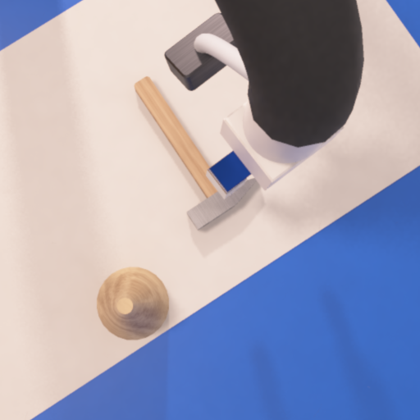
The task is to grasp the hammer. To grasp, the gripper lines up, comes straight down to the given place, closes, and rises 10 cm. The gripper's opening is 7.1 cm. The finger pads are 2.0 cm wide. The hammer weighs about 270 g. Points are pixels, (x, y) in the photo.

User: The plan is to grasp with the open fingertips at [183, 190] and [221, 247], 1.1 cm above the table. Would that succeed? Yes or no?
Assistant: Yes
